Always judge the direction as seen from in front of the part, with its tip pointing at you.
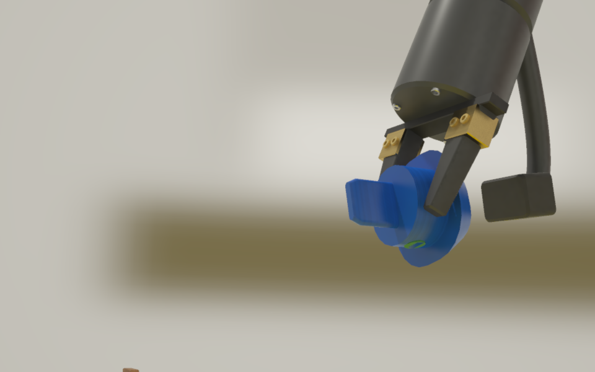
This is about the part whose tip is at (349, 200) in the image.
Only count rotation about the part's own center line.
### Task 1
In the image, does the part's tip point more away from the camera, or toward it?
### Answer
toward
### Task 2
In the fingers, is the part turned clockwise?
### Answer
no
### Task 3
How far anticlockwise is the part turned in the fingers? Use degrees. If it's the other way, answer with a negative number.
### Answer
+15
